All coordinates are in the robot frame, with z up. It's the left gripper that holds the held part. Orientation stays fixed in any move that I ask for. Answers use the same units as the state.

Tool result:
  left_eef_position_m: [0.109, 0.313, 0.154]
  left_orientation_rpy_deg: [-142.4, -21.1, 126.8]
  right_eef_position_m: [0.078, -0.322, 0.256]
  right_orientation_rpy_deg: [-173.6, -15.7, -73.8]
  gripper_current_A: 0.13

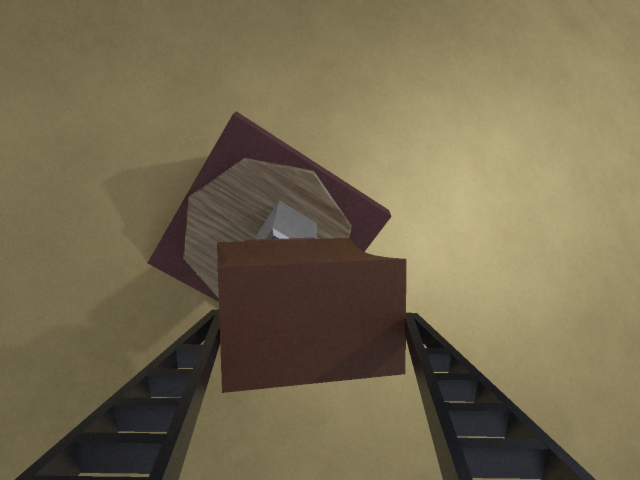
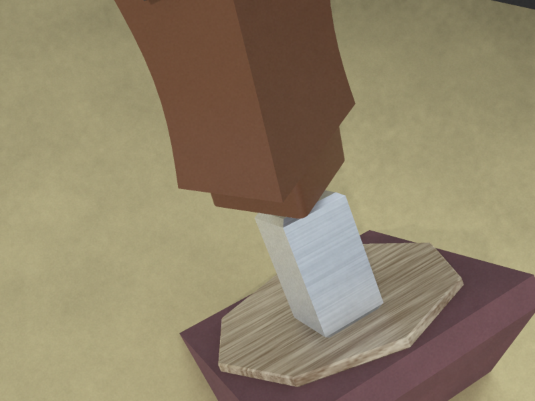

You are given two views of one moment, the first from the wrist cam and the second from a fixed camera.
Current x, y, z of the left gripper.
[0.109, 0.313, 0.154]

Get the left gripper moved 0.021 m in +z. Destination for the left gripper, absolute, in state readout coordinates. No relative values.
[0.109, 0.313, 0.175]
